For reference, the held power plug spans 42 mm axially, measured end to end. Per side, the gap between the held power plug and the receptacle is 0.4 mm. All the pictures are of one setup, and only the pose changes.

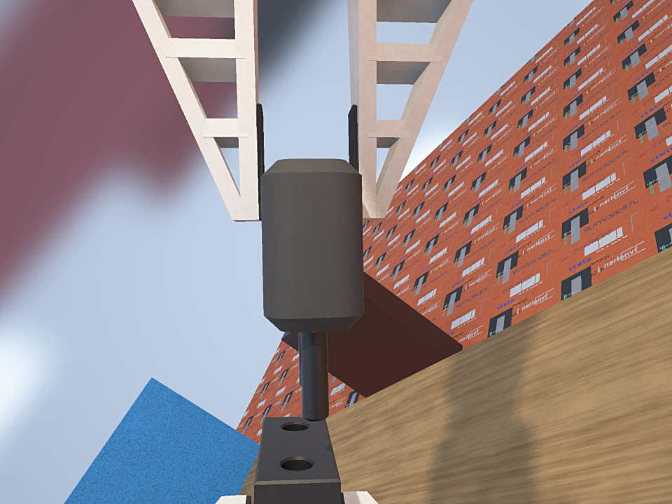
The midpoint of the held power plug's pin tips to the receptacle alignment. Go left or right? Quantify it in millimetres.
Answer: left, 3.0 mm
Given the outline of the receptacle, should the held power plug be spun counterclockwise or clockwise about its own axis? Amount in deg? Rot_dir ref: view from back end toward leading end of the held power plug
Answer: 0 degrees
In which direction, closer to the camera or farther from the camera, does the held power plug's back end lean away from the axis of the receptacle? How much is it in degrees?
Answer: closer, 1 degree
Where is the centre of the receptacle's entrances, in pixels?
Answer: (296, 443)
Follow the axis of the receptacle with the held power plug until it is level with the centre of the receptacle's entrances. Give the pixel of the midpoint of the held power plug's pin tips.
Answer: (312, 448)
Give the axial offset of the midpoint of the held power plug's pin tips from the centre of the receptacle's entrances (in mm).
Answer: 8.8 mm

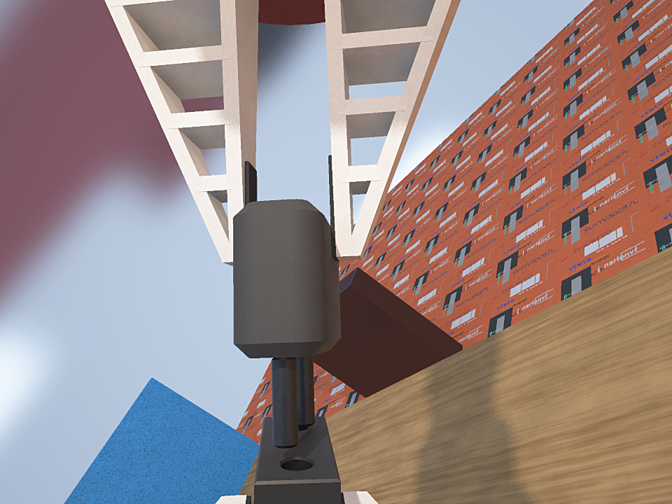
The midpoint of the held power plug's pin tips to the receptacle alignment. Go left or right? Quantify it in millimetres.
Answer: 0.0 mm
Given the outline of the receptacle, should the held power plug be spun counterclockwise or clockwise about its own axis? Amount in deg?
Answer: counterclockwise, 12 degrees
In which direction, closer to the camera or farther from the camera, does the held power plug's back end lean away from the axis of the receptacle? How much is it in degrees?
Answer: farther, 8 degrees
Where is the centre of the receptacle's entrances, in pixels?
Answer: (296, 443)
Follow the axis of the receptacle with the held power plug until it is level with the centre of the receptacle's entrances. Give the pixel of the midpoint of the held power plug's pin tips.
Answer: (296, 443)
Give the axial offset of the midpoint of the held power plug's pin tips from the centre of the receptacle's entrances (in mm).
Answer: 1.7 mm

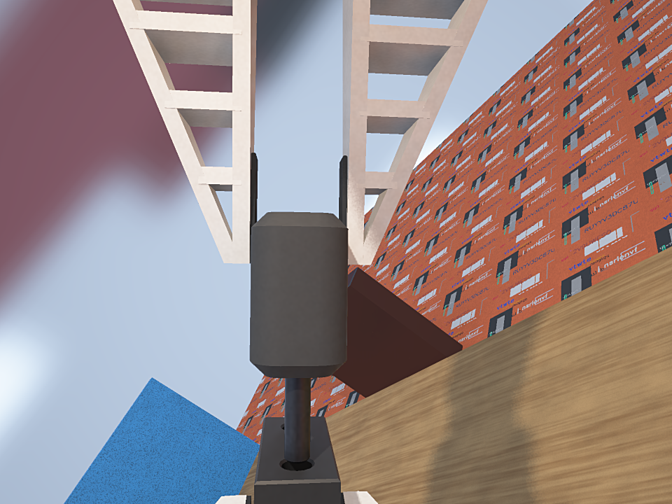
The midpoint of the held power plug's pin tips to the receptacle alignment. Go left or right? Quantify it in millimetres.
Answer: 0.0 mm
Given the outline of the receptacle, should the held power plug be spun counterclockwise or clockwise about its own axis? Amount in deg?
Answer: 0 degrees
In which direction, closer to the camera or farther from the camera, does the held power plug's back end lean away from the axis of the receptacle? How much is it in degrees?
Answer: 0 degrees
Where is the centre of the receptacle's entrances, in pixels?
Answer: (296, 443)
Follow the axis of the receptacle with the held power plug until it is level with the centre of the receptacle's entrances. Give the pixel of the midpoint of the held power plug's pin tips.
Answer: (296, 443)
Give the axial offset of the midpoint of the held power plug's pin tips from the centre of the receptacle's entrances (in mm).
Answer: 0.6 mm

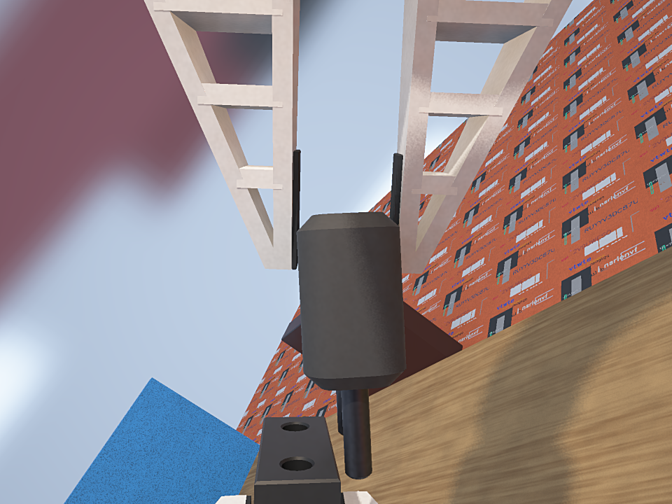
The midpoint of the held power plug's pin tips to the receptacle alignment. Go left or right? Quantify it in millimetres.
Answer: left, 10.6 mm
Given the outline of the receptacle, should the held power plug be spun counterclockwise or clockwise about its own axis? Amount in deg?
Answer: counterclockwise, 2 degrees
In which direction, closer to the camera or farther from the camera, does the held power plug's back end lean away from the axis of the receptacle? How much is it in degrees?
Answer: 0 degrees
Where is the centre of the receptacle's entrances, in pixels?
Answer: (296, 443)
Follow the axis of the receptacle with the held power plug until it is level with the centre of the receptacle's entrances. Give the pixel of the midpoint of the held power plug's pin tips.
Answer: (353, 453)
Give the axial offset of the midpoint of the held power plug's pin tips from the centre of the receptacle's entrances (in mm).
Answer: 0.3 mm

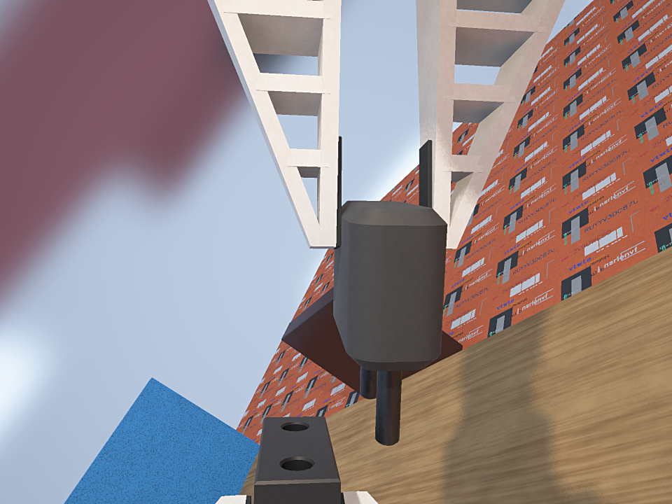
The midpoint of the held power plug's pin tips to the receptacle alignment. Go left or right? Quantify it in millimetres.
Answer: left, 15.6 mm
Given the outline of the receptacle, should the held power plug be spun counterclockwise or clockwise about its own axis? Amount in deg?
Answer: 0 degrees
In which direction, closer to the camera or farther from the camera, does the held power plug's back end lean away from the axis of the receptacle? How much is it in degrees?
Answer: closer, 9 degrees
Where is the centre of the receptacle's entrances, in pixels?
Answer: (296, 443)
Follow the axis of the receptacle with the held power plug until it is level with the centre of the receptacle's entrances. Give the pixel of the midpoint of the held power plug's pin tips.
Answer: (377, 436)
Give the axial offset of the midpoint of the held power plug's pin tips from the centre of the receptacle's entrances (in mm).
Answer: 3.9 mm

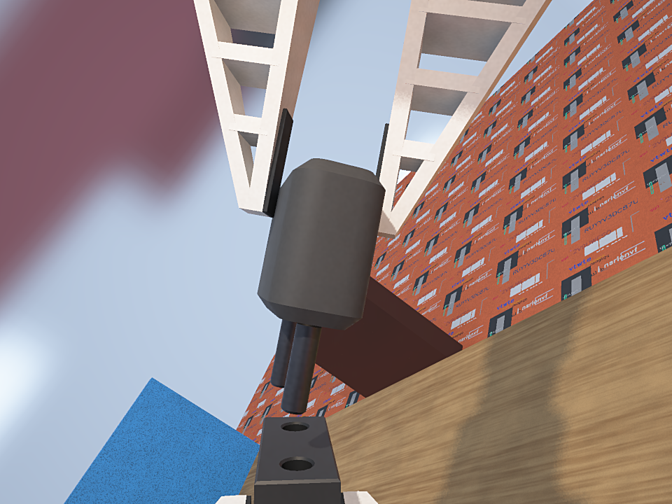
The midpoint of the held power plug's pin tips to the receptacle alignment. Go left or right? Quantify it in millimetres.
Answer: right, 2.0 mm
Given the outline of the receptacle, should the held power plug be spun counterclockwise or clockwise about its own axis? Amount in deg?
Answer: clockwise, 7 degrees
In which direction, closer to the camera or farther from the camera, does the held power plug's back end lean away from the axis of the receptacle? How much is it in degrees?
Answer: farther, 3 degrees
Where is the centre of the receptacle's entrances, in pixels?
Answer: (296, 443)
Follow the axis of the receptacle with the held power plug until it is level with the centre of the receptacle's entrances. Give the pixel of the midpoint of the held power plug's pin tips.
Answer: (285, 446)
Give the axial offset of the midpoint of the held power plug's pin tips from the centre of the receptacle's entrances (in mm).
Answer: 9.0 mm

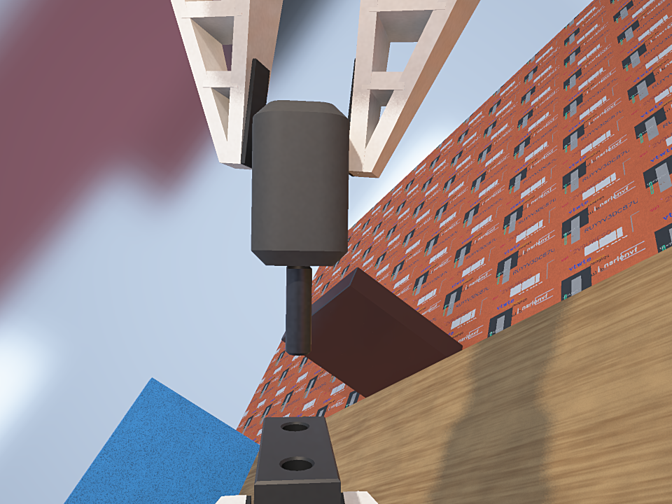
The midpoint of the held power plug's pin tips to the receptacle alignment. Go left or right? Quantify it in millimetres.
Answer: 0.0 mm
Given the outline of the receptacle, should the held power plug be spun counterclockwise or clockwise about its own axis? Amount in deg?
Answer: 0 degrees
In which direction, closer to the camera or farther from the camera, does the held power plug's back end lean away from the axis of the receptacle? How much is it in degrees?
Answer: 0 degrees
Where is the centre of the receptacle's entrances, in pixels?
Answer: (296, 443)
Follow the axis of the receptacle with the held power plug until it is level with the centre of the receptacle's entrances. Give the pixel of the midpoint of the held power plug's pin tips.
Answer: (295, 442)
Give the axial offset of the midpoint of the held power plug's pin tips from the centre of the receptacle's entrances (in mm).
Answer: 18.5 mm
